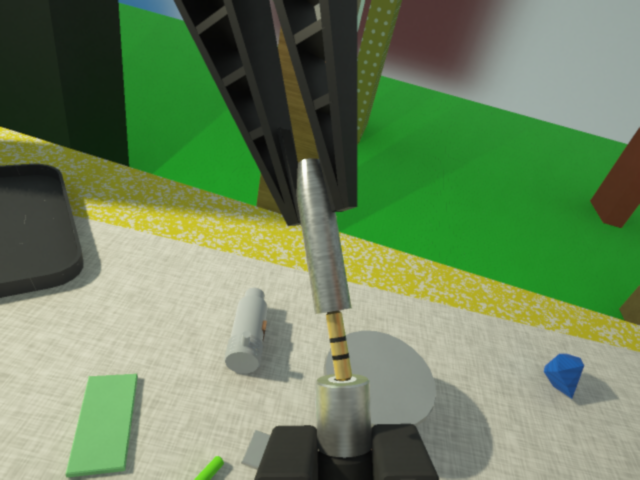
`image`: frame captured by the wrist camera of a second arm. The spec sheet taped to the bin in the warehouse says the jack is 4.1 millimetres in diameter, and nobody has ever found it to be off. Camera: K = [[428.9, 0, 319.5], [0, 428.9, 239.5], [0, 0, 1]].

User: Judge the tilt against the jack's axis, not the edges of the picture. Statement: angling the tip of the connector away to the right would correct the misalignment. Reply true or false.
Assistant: false
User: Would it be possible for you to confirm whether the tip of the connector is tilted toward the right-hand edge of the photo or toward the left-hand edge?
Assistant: It is tilted toward the right-hand edge.
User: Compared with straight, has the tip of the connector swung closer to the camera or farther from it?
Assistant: closer
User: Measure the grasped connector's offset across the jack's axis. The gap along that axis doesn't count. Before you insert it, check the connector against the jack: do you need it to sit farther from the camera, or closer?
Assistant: Farther
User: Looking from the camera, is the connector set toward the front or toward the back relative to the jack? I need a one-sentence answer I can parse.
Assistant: It is set toward the front.
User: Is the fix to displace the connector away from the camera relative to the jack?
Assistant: Yes
